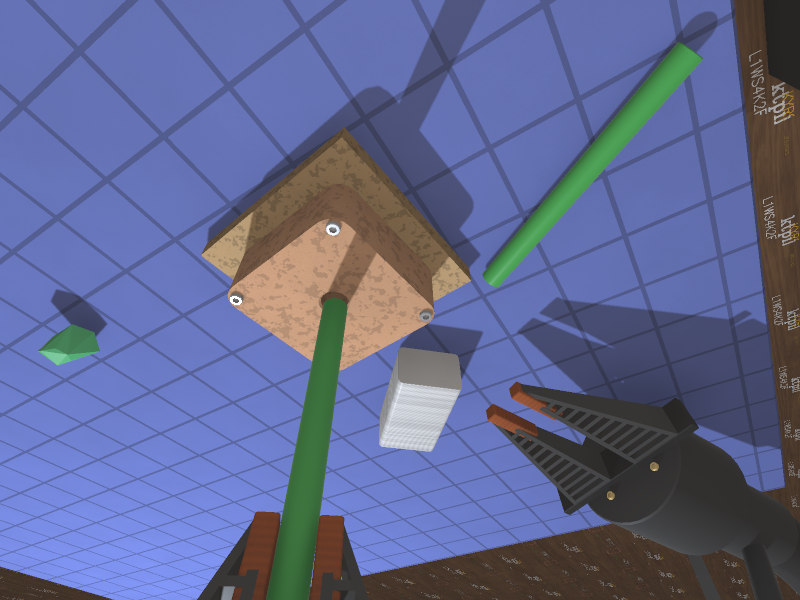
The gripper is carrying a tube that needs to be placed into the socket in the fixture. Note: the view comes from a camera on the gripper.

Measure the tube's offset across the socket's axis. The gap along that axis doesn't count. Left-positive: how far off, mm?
-0.8 mm
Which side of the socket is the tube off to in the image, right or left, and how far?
Right, 0.8 mm
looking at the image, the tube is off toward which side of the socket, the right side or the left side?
the right side
